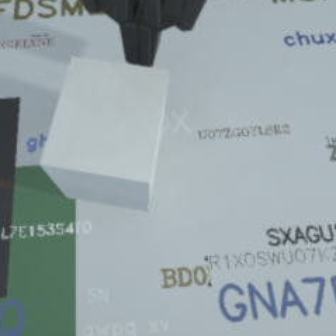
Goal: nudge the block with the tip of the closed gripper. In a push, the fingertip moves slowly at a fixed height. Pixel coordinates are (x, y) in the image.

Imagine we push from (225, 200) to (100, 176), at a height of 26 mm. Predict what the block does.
It slides, and turns clockwise by about 45° (seen from above).
